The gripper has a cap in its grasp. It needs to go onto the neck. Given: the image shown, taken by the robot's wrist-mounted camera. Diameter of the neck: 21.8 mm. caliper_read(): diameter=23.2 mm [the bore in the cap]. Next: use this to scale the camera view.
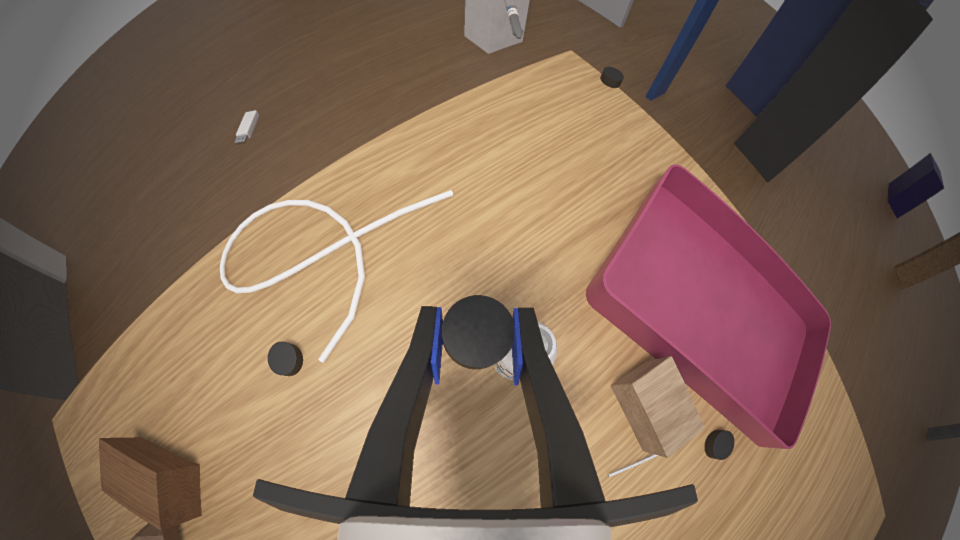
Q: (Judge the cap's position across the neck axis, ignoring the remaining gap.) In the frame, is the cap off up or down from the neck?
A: down

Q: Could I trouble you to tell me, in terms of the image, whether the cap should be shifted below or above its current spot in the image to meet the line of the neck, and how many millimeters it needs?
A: Above, 2.8 mm

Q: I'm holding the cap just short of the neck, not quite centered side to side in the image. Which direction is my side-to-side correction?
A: Rightward.

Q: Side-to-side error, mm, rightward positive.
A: -33.5 mm

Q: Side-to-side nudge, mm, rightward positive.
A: 33.5 mm
